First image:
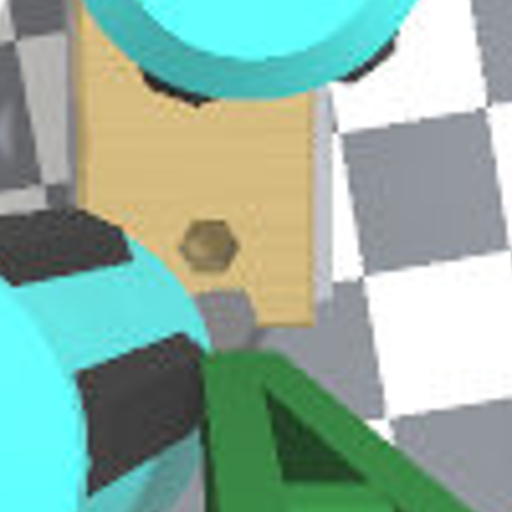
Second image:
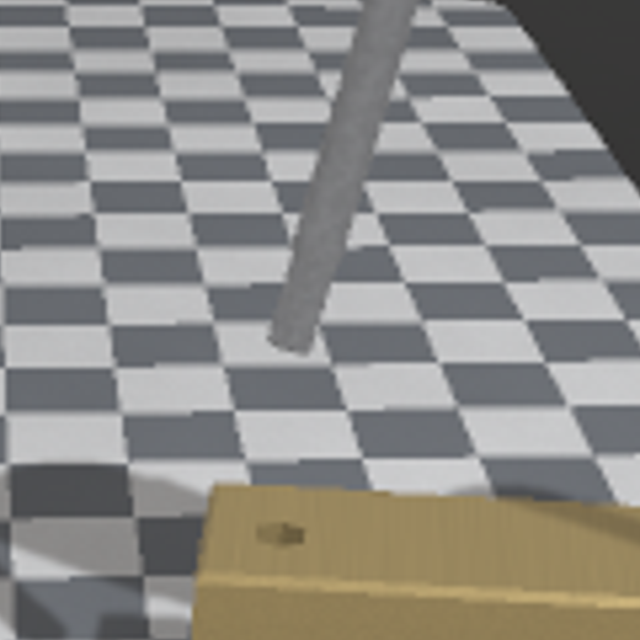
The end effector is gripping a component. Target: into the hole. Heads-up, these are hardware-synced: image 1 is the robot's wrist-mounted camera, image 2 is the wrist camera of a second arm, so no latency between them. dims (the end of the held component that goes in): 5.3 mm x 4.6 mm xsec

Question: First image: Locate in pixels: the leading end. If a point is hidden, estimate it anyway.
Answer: (229, 316)
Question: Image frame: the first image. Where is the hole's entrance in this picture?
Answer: (209, 246)
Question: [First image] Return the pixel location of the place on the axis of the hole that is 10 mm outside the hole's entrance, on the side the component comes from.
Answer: (212, 276)
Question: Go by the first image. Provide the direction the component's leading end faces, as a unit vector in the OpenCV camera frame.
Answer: [0.21, 0.10, 0.97]
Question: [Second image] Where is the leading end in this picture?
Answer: (288, 347)
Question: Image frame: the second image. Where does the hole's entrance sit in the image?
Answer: (280, 534)
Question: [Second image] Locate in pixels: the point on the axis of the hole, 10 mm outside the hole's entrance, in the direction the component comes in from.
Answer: (283, 449)
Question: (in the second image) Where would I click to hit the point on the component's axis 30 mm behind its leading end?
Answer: (372, 66)
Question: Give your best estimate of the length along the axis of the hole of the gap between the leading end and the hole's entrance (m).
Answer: 0.022 m
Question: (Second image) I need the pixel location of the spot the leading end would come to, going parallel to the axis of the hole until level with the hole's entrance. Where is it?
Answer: (280, 539)
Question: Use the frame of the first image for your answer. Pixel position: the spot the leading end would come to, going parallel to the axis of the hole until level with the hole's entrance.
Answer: (220, 246)
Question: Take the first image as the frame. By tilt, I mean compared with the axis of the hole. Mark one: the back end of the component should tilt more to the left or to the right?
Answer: right
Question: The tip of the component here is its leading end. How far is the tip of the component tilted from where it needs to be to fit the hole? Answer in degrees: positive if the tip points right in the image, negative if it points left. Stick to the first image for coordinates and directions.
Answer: +10°
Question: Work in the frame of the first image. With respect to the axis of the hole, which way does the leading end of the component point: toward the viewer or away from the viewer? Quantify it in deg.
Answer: away, 15°
